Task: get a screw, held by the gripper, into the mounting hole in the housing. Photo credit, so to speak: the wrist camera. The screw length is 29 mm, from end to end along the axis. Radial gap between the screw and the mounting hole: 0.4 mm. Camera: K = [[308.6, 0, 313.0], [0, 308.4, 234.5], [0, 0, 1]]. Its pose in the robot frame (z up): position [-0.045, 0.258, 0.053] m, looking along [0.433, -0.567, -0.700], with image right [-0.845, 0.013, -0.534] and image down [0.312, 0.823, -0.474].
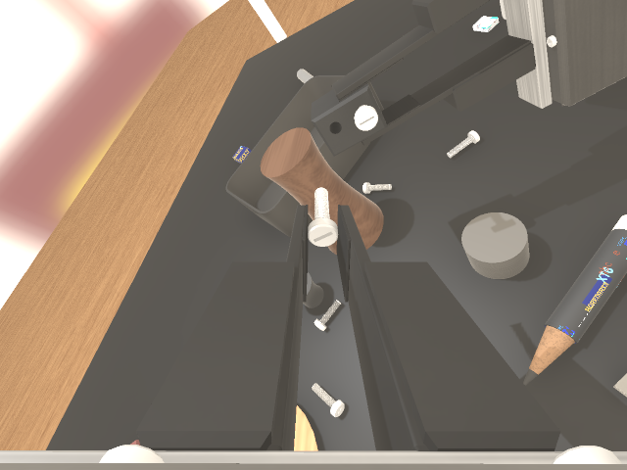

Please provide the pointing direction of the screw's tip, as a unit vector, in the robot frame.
[0.11, -0.97, -0.19]

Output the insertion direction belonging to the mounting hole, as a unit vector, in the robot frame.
[0.11, -0.97, -0.20]

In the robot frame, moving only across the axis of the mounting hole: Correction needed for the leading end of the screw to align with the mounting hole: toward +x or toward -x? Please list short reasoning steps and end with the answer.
Move to the right ≈ 9.2 mm, along [-0.89, -0.01, -0.45]
Move away from the viewer ≈ -7.2 mm, along [0.43, 0.23, -0.87]
x: 9.2 × -0.89 + -7.2 × 0.43 = -11.3 mm
Answer: -x

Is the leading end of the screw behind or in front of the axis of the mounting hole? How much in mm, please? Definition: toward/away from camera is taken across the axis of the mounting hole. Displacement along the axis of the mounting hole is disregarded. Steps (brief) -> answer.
Tip at (321,192), mounting hole at (335,128)
Gap along the axis ≈ 49.7 mm
Pushed straight in, it lands at (319,142)
Its miss has a component of 12.5 px away from the viewer
Scale that way ≈ 1.73 px/mm
Offset = 12.5 / 1.73 = 7.2 mm
Answer: 7.2 mm behind

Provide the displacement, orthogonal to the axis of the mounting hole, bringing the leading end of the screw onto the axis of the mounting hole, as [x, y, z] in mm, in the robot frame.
[-11.4, -1.7, 2.1]

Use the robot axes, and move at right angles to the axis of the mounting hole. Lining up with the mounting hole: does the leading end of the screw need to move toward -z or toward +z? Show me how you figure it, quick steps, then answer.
Move to the right ≈ 9.2 mm, along [-0.89, -0.01, -0.45]
Move away from the viewer ≈ -7.2 mm, along [0.43, 0.23, -0.87]
z: 9.2 × -0.45 + -7.2 × -0.87 = 2.1 mm
Answer: +z
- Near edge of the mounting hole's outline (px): (335,121)
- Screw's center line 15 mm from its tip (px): (322,214)
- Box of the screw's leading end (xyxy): [314, 187, 327, 198]
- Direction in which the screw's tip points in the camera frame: [0.00, -0.67, 0.74]
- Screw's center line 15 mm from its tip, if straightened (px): (321,214)
